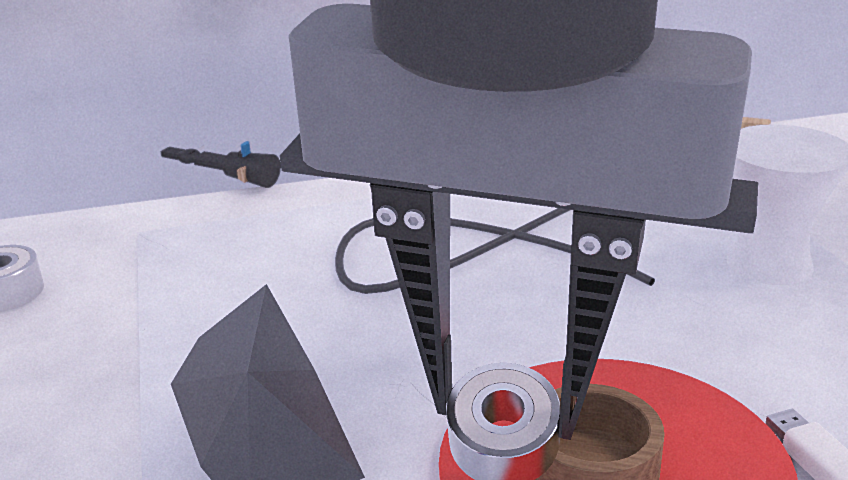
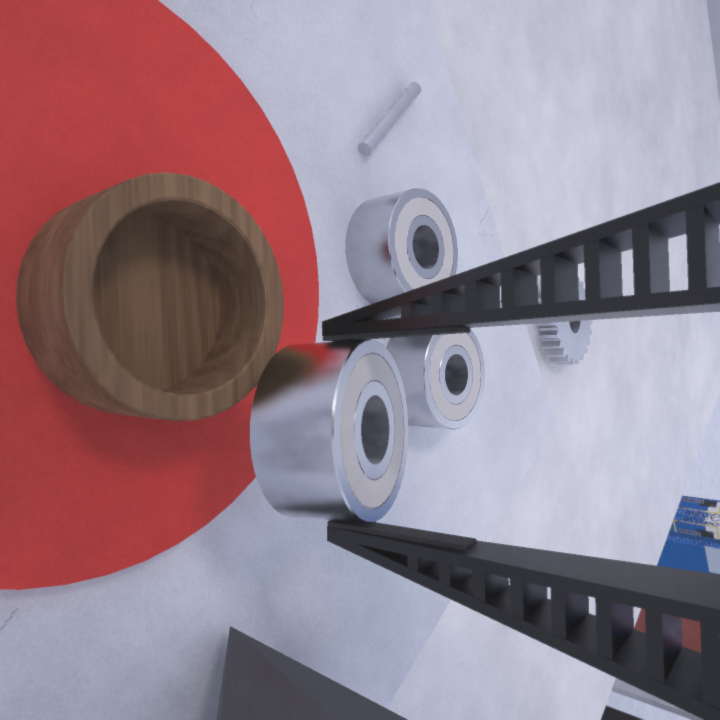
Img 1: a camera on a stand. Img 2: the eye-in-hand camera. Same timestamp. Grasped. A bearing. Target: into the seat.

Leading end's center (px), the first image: (504, 438)
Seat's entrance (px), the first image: (594, 424)
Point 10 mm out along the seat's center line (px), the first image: (596, 401)
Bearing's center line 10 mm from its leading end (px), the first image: (503, 420)
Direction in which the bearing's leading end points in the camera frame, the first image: [0.08, 0.70, 0.71]
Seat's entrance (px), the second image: (190, 297)
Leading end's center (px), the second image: (300, 429)
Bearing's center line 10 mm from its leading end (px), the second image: (343, 429)
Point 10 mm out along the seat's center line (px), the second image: (221, 293)
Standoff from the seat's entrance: 6 mm
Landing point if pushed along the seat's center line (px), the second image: (282, 427)
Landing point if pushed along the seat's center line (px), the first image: (503, 452)
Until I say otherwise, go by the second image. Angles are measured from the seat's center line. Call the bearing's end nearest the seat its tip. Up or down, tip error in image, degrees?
Down 3°
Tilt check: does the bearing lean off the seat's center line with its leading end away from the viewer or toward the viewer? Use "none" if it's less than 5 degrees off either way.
Toward
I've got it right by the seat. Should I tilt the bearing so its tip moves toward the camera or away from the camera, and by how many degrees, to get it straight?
Tip away from the camera, 17°
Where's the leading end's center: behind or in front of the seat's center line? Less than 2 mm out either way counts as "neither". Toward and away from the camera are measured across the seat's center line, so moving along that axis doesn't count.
Behind
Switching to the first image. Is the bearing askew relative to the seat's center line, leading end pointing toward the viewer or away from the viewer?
Away
